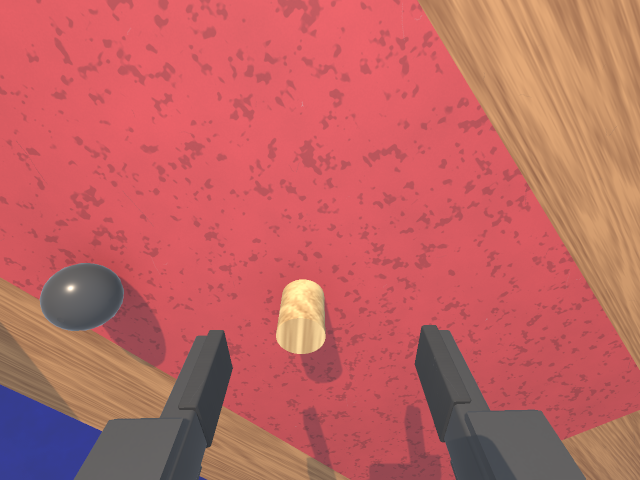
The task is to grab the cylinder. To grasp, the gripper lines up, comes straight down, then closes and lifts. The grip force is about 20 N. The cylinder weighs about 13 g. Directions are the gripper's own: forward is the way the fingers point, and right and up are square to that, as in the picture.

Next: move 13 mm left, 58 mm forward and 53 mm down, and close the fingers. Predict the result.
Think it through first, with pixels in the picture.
Open fingertips: [245, 336] and [360, 333]
Their height above the table: 22 mm
Way in: clear.
The fingers overlap it by 14 mm from their tips.
Width at the pads: 27 mm
Once gripped, the pads press on it about 10° from head-on.
Weight: about 13 g
Center of mass: [302, 315], 10 mm horizontally from the middle of where it's gripped
The pads can hold that.
Answer: It's held firmly, and lifts cleanly.

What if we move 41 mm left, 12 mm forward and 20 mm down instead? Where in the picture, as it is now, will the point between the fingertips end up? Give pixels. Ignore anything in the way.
[231, 361]
